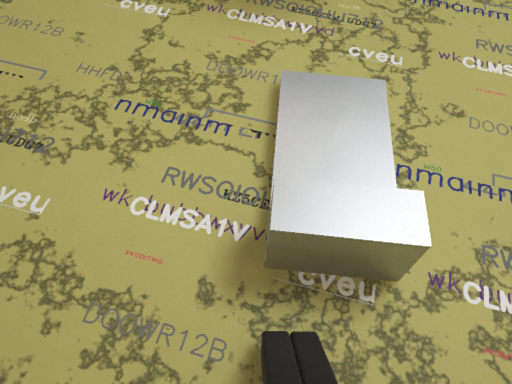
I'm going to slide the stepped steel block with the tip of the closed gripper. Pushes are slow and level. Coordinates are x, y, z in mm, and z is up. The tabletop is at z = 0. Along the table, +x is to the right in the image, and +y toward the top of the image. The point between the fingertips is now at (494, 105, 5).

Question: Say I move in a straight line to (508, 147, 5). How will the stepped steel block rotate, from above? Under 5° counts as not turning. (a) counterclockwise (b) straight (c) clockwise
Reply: b

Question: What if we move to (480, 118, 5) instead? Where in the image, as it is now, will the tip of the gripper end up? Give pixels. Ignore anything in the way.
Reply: (250, 311)

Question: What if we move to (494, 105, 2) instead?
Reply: (288, 348)

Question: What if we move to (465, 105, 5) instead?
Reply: (210, 345)

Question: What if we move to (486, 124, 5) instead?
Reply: (266, 297)
